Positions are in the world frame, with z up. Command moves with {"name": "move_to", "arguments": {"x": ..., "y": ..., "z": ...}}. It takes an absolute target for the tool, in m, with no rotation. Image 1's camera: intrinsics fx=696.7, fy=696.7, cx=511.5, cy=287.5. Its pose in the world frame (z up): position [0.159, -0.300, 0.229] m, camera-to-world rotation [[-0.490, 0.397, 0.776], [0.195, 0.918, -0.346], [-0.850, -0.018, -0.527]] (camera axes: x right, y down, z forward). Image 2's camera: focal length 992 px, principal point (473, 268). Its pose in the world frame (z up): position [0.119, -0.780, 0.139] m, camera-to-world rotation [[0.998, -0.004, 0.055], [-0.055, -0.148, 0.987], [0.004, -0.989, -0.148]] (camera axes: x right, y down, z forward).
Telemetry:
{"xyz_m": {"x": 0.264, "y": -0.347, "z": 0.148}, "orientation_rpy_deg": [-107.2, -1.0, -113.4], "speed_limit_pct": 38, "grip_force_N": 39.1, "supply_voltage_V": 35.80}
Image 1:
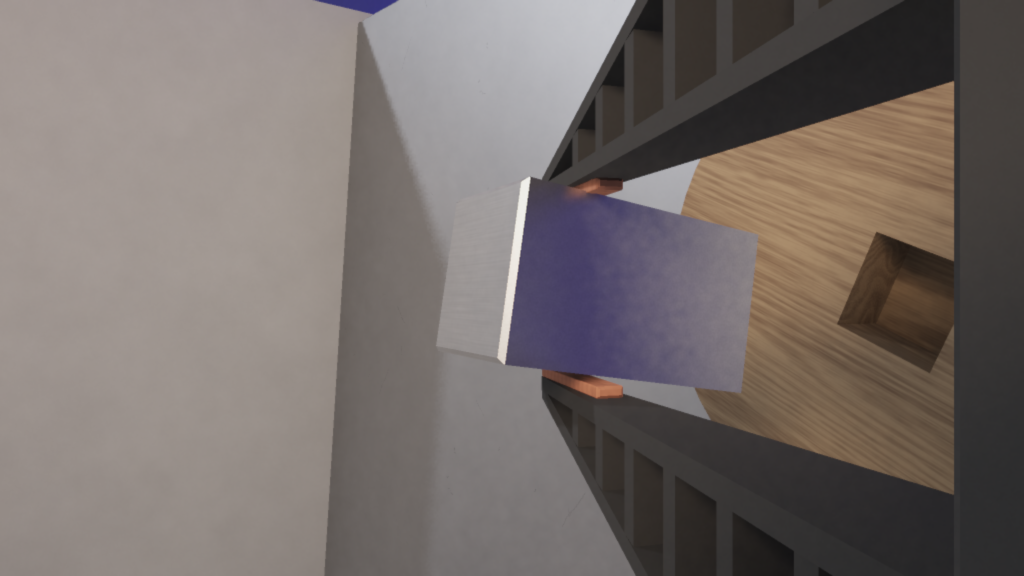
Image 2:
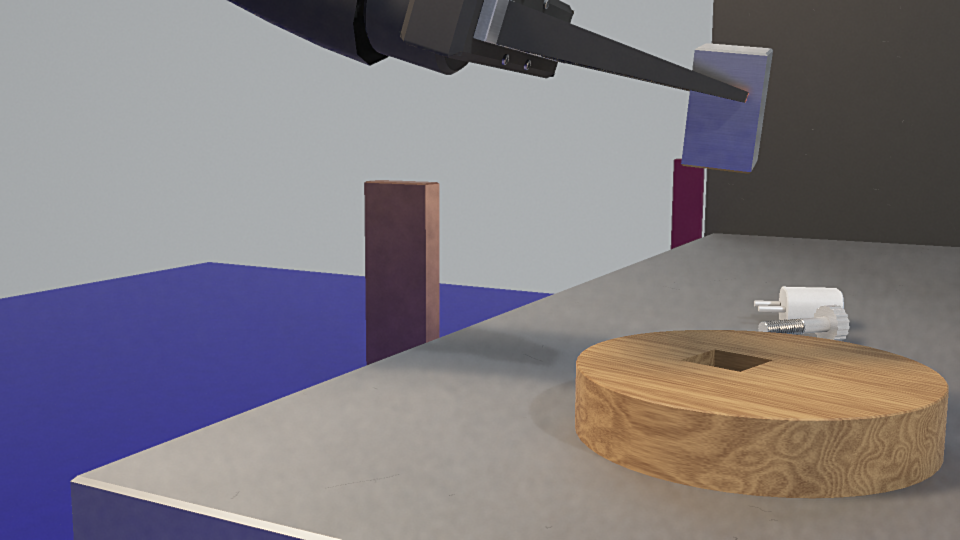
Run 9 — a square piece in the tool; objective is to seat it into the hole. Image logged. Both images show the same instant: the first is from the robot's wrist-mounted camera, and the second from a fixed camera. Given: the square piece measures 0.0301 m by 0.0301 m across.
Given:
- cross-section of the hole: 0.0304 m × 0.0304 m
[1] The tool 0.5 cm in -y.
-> {"name": "move_to", "arguments": {"x": 0.264, "y": -0.352, "z": 0.148}}
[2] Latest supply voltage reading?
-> 35.80 V
